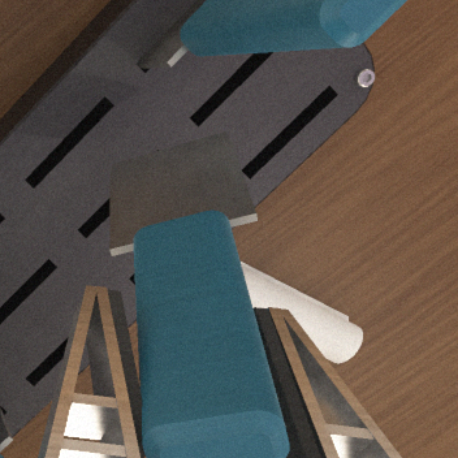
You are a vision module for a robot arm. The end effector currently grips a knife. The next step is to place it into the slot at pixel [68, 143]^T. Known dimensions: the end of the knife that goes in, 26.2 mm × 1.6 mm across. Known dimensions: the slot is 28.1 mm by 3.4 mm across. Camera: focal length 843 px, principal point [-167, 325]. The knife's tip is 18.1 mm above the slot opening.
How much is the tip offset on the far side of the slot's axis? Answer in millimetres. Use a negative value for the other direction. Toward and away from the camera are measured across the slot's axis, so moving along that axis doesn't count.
18
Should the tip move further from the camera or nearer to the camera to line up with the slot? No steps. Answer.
Nearer
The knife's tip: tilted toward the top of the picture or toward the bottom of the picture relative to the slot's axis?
Up
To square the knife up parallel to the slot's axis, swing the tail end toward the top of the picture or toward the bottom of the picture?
Up
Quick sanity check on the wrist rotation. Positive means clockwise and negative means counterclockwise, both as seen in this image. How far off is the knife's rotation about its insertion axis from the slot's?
27°
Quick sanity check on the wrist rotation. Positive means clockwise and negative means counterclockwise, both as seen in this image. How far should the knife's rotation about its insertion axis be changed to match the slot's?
-27°
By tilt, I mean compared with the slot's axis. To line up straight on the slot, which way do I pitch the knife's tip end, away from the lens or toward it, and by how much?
Toward the lens, 9°
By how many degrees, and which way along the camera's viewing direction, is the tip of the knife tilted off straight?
9° away from the camera
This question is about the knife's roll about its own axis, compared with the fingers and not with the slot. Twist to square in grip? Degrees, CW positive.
+30°
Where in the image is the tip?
[167, 149]
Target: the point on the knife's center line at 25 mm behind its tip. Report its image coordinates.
[174, 190]
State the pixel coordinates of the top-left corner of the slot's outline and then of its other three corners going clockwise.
[104, 96], [114, 105], [33, 188], [24, 179]
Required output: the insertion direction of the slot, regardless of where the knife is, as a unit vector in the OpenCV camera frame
[0.04, -0.28, 0.96]
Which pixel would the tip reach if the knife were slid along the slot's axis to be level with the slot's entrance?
[144, 143]
